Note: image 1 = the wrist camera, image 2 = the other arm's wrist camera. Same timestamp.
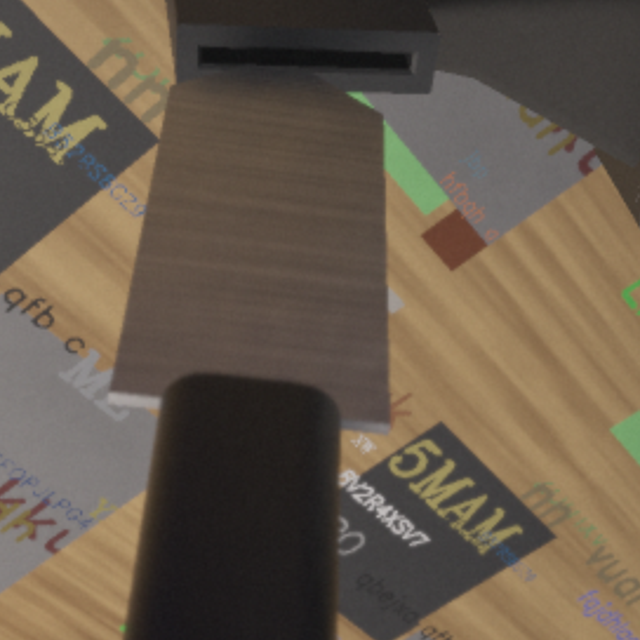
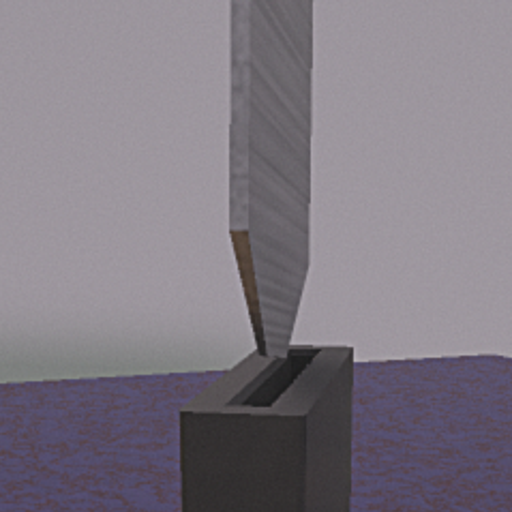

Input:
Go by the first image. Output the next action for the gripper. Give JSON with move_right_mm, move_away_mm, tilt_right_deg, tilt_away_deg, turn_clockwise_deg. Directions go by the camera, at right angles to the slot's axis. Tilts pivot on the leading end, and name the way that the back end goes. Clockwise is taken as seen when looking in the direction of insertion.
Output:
{"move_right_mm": 3.6, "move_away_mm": 0.0, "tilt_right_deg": 9, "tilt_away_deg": 2, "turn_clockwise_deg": -2}
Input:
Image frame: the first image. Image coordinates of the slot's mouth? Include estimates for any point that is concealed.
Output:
[308, 60]
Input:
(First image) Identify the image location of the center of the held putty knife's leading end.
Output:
[280, 71]
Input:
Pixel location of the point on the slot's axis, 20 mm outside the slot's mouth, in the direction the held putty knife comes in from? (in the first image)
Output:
[332, 149]
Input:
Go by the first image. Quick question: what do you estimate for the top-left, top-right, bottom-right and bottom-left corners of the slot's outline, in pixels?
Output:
[201, 48], [413, 55], [411, 71], [201, 65]
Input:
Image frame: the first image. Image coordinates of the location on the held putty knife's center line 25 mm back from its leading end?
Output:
[270, 187]
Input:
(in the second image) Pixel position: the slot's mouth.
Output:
[280, 373]
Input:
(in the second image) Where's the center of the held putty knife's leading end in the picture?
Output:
[273, 356]
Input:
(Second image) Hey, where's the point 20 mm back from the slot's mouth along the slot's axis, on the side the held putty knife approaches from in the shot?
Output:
[280, 86]
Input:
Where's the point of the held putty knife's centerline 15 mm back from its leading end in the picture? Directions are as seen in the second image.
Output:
[275, 155]
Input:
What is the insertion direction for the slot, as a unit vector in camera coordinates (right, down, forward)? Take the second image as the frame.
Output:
[-0.01, 0.96, 0.29]
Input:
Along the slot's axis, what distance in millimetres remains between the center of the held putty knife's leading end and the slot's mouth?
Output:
0.7 mm
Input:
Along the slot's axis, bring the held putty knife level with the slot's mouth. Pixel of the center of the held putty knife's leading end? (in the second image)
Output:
[273, 366]
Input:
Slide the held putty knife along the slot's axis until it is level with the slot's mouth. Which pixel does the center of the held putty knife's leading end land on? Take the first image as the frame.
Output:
[279, 68]
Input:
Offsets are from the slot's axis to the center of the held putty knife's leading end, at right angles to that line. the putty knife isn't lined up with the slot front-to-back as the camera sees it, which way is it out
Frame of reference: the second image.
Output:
back, away from the camera
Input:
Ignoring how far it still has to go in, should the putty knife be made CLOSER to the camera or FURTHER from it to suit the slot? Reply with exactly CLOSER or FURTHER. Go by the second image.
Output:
CLOSER
